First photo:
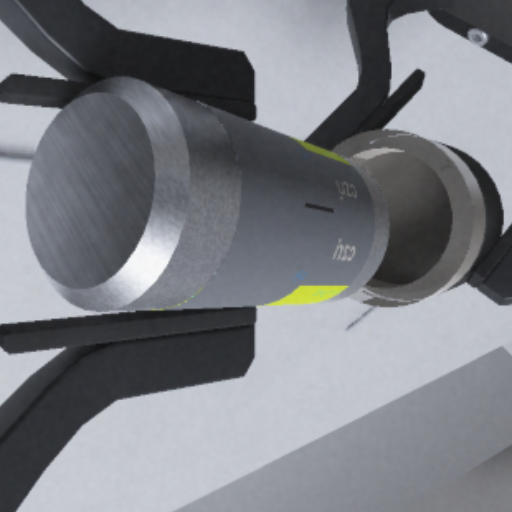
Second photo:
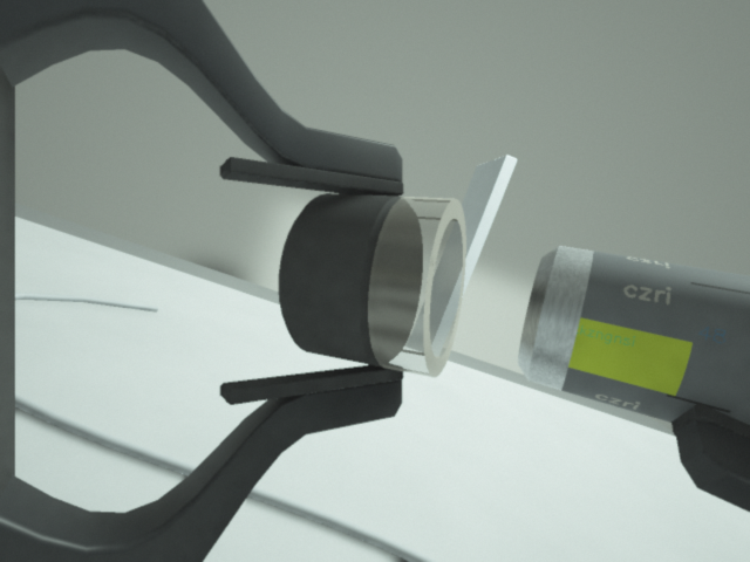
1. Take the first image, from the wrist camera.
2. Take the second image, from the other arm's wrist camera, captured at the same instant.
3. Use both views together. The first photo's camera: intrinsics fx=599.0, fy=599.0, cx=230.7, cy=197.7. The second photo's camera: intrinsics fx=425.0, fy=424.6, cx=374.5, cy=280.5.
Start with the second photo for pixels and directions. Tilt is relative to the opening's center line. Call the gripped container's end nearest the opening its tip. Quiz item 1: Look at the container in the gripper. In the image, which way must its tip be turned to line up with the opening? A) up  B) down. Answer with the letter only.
B

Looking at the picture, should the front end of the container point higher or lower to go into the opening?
lower

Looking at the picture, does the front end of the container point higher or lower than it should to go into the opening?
higher

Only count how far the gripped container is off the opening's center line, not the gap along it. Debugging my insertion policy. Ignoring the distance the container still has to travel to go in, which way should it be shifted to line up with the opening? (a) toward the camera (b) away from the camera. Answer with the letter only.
a

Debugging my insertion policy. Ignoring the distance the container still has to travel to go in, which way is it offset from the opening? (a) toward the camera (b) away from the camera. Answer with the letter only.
b

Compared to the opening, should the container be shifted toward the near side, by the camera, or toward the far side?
Toward the near side, 3.5 mm.

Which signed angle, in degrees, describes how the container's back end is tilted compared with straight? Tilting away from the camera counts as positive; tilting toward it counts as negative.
-3°

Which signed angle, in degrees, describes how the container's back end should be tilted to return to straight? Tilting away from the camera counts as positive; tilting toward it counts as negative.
+3°

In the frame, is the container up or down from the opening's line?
It's down from the line in the frame.

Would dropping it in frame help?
No

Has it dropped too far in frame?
Yes
